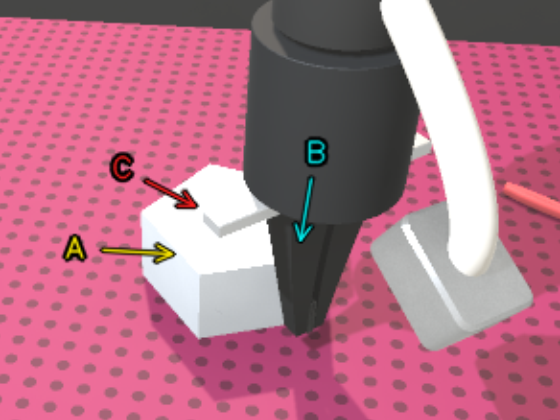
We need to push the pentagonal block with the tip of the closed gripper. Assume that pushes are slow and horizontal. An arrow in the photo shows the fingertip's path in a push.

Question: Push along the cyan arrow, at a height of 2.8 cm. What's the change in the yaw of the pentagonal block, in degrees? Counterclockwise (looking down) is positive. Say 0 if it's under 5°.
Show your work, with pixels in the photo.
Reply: The push goes from [311, 178] to [300, 240].
In the photo, it goes mostly down.
The center of mass is at [232, 249]. Projected to the push's height, it's at [233, 233].
The push's line passes right of the center of mass.
Pushing down, right of the center of mass, turns it clockwise.
Answer: -34
